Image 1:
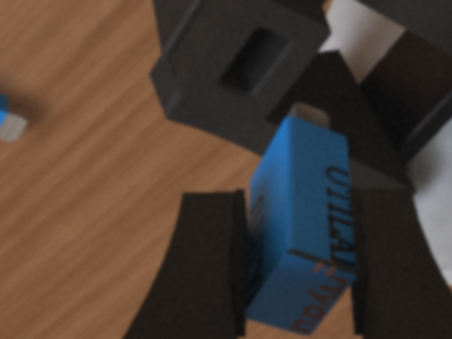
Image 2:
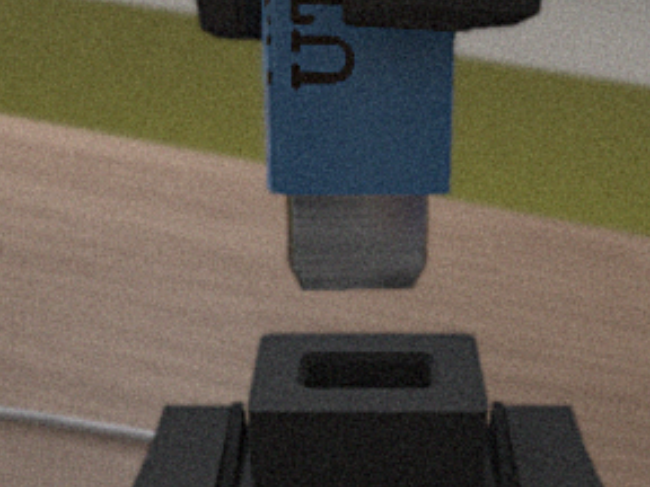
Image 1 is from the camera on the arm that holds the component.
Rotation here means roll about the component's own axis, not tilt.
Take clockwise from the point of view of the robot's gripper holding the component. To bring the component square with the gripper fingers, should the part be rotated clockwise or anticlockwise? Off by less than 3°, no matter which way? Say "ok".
Anticlockwise
